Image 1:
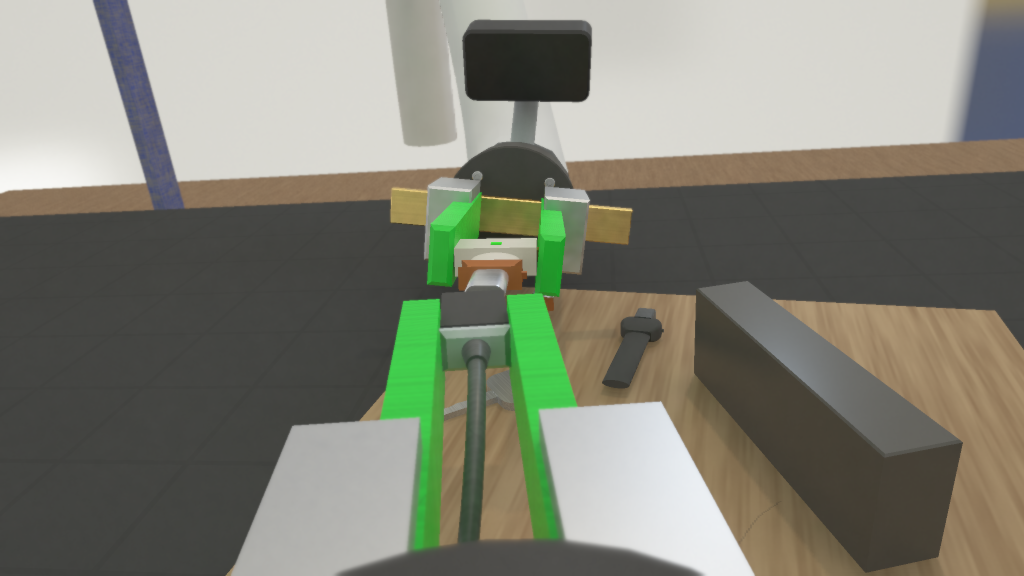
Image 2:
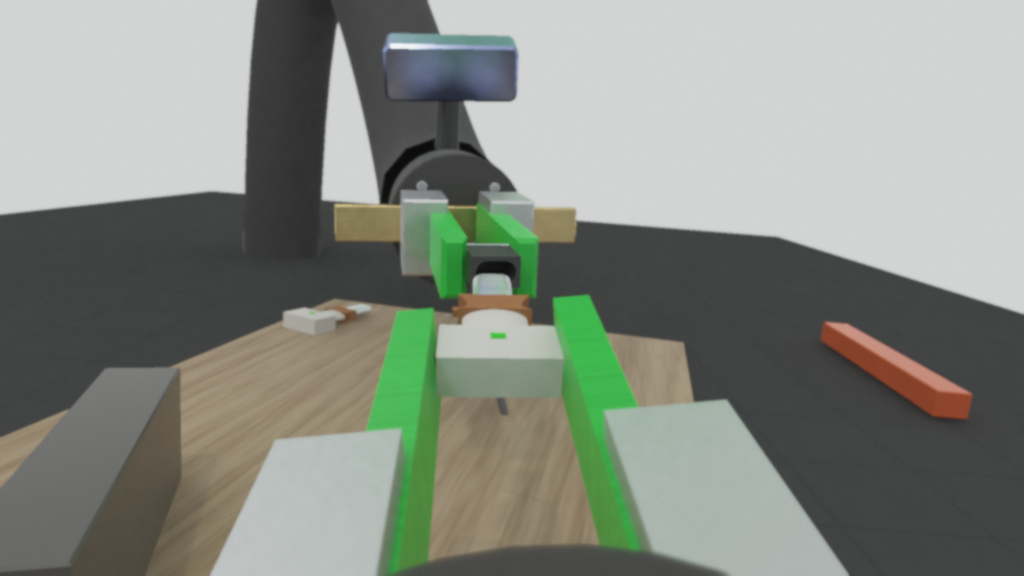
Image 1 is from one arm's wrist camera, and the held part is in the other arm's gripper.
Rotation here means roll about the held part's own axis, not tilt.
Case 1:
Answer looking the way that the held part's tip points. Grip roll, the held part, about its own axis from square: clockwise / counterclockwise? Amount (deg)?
clockwise, 6°
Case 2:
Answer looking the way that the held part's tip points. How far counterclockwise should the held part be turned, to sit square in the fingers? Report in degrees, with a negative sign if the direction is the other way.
+6
